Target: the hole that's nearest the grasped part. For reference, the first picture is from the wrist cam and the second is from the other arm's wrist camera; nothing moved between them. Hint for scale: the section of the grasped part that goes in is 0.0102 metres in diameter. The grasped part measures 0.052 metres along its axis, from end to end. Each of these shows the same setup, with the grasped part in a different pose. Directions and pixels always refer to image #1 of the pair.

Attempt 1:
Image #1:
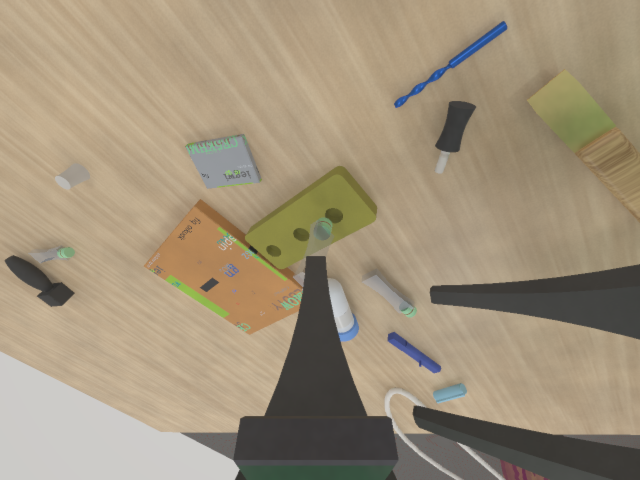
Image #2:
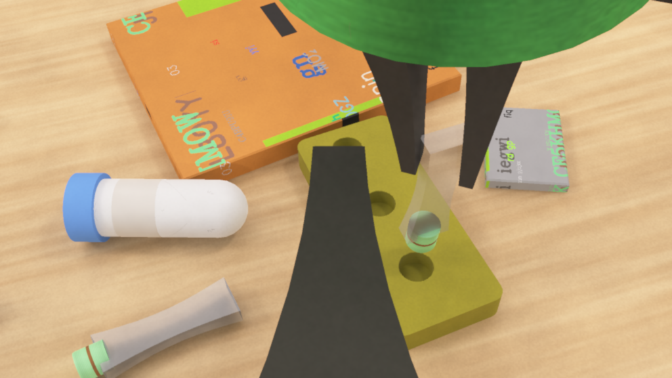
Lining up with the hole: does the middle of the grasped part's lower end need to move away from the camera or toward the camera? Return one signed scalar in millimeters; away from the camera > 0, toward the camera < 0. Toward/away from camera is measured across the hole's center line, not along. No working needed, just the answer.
-1.2
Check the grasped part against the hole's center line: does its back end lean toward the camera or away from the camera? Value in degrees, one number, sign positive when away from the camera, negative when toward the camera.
-5.7
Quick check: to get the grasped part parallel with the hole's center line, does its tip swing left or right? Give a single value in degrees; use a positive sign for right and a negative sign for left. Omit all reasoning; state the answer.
1.3
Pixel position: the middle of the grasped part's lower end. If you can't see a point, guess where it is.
(324,224)

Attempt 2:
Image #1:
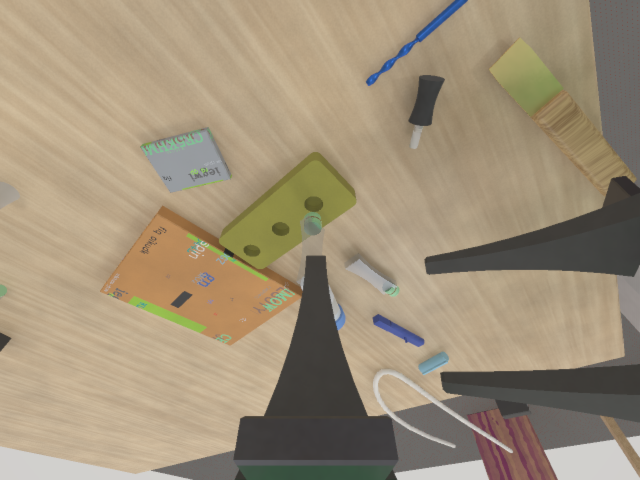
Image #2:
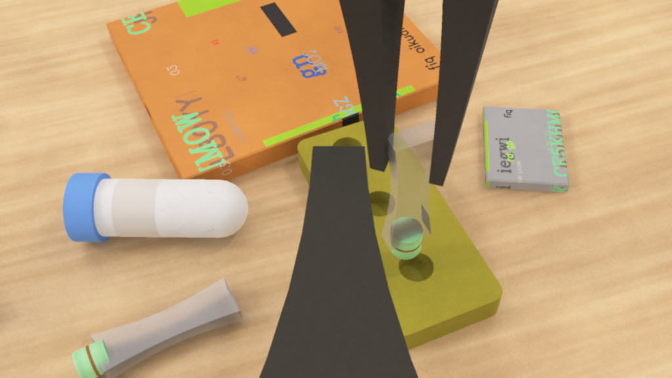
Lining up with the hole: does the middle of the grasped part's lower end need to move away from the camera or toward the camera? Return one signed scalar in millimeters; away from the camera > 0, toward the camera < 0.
-4.4
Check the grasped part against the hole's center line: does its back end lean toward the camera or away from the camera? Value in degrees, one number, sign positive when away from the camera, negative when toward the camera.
0.0
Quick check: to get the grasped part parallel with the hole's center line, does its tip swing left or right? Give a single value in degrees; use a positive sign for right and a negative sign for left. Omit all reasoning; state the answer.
0.0
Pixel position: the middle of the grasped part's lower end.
(312,218)

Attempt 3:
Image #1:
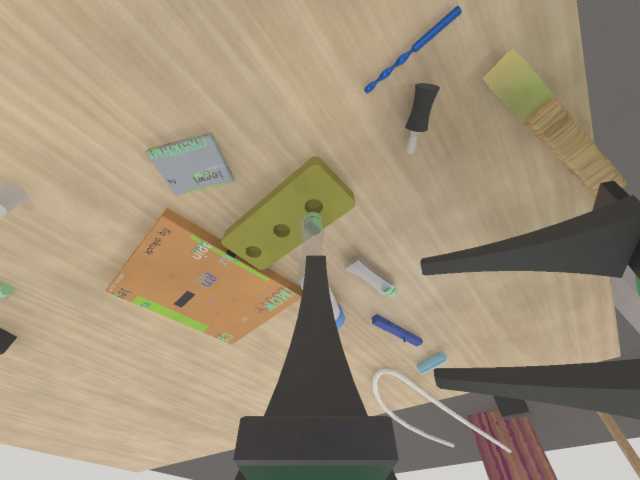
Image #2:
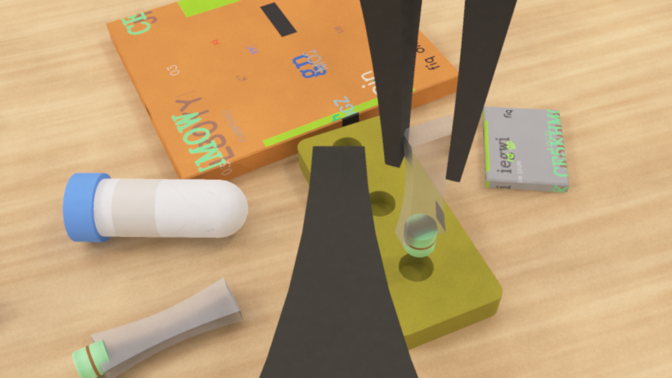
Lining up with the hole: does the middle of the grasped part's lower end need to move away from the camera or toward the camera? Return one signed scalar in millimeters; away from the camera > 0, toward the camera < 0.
0.0
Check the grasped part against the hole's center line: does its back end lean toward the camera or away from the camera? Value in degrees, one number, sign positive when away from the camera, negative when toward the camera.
0.1
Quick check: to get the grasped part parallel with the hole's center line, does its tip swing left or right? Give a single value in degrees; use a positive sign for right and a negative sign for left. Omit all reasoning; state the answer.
0.2
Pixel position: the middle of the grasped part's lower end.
(312,218)
